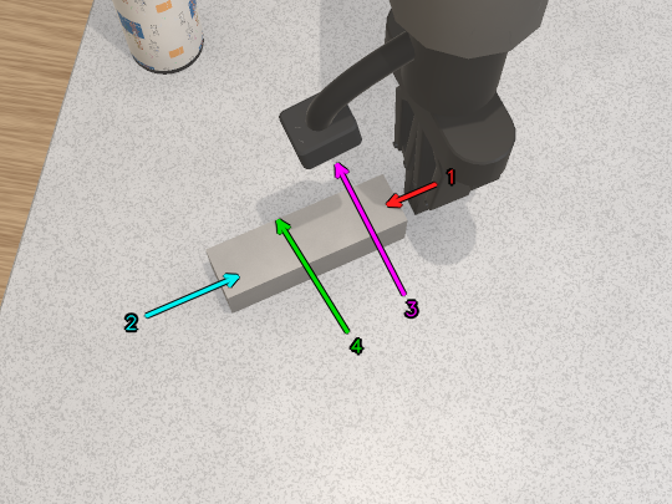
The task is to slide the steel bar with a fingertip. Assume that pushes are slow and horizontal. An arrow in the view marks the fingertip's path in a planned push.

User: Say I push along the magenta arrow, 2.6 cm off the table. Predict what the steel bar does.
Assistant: It slides, and turns counterclockwise by about 50° (seen from above).
